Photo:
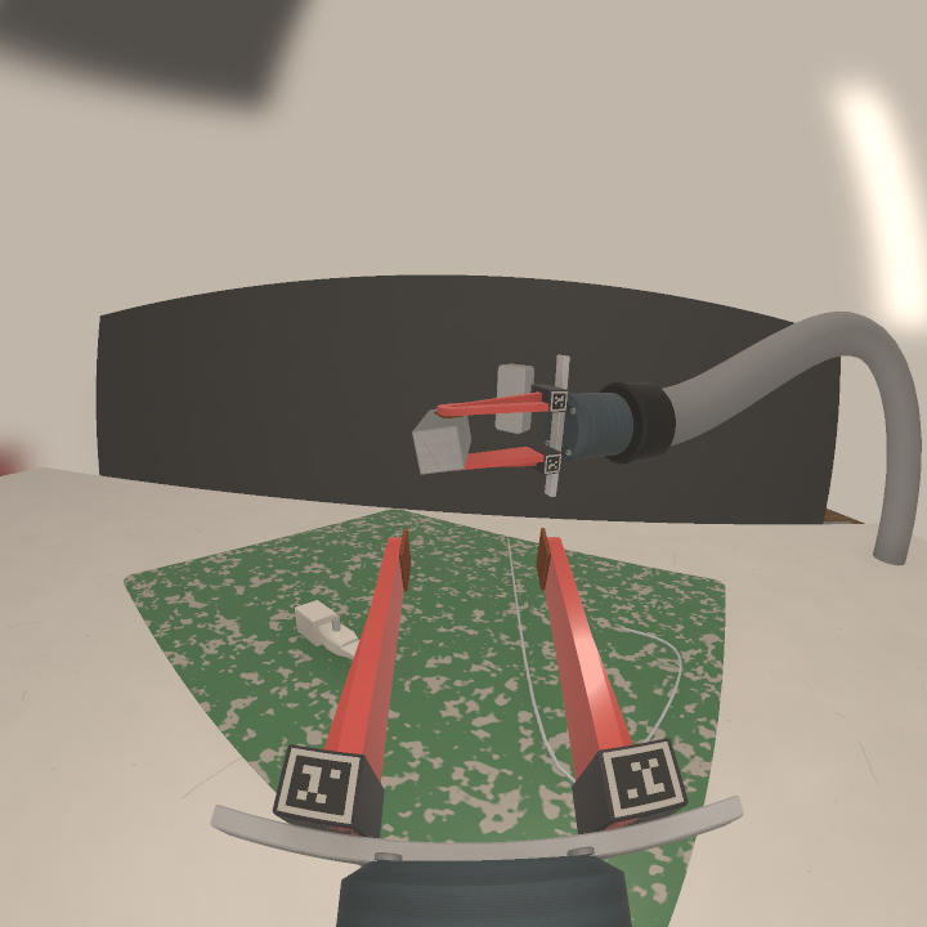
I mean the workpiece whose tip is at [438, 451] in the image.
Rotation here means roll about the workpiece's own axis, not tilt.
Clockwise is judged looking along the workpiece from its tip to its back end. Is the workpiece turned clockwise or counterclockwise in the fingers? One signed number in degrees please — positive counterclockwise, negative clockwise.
11
